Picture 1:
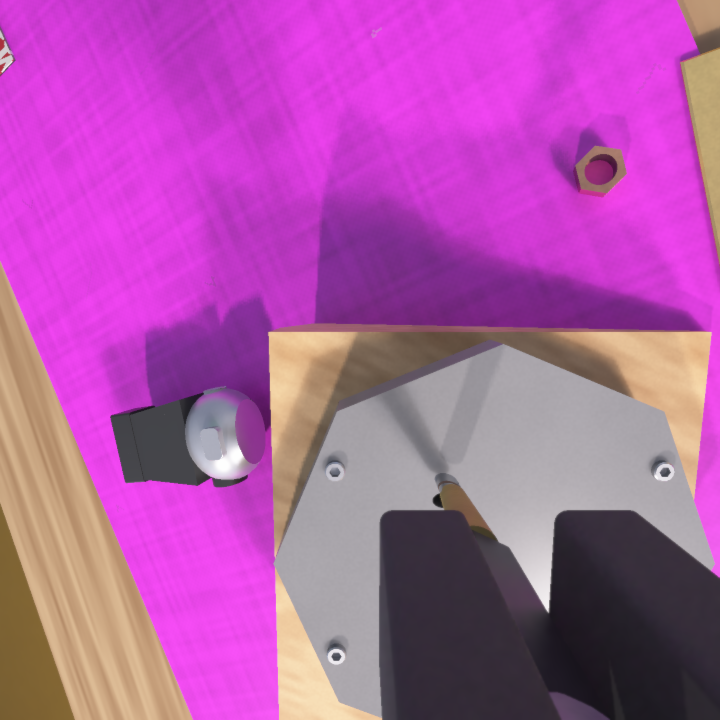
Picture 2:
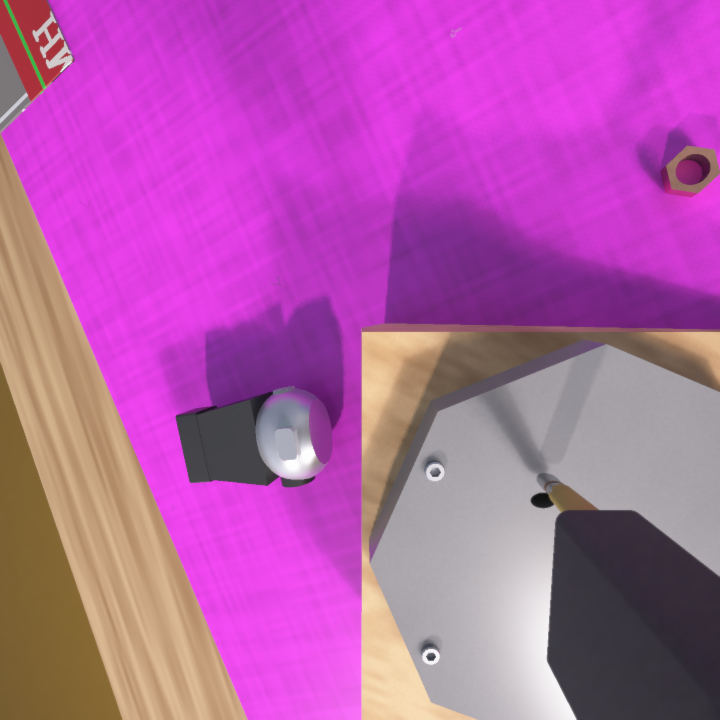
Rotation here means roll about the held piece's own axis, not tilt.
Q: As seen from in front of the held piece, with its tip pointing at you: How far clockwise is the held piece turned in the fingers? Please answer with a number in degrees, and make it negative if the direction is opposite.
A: -26.0
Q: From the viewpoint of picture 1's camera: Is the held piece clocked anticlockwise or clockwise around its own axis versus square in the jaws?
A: clockwise
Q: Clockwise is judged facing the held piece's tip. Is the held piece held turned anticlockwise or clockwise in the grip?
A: anticlockwise
